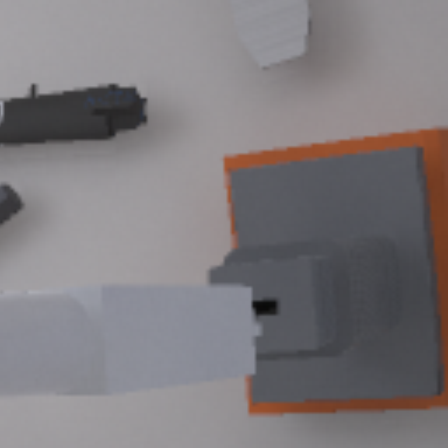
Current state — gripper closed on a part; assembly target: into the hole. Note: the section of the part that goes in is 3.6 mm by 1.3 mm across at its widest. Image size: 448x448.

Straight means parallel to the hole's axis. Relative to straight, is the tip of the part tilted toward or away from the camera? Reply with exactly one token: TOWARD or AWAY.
TOWARD
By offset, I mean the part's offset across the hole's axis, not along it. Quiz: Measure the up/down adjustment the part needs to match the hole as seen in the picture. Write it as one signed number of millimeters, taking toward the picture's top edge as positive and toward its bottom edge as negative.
+2.0 mm
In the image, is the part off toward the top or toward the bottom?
Bottom
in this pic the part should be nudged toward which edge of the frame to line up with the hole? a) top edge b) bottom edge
a
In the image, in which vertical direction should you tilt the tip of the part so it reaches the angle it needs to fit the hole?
Up
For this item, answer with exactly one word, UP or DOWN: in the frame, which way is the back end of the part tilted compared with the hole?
UP
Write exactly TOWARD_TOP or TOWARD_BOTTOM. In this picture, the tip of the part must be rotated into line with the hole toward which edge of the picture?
TOWARD_TOP
